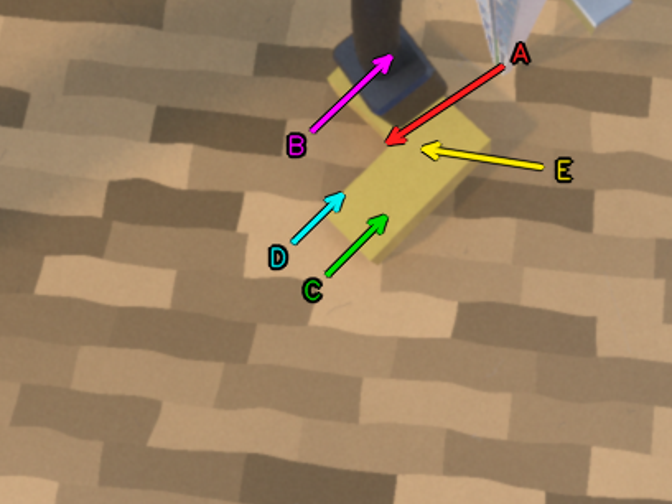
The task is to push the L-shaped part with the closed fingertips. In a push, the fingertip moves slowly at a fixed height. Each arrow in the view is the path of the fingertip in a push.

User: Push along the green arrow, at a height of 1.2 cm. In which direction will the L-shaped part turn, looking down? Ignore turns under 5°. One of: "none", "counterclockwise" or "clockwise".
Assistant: counterclockwise
